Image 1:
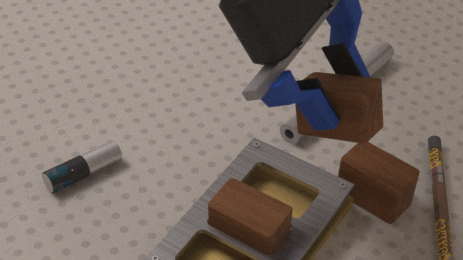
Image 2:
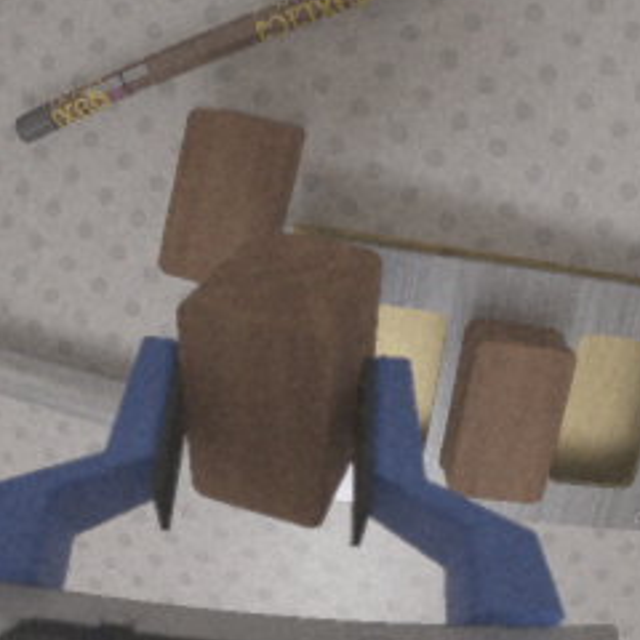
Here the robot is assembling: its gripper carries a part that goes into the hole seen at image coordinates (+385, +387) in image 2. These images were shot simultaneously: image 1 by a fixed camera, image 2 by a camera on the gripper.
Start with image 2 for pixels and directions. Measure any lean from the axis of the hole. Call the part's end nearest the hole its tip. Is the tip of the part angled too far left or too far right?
Too far right
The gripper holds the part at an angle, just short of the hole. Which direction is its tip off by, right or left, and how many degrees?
Right, 17 degrees
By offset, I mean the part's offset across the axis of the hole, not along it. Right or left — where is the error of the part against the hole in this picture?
Left
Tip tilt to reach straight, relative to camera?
16° away from the camera.
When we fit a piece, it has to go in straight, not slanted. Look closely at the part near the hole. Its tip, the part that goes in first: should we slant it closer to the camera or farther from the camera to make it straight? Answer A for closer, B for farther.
B
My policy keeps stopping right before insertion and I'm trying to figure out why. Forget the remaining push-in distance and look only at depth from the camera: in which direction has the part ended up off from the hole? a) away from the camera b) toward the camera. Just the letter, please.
b
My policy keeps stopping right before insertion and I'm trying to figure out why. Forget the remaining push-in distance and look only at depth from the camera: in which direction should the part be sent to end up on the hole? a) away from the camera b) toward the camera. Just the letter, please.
a
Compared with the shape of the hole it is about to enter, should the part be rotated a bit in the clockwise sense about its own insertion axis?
Yes
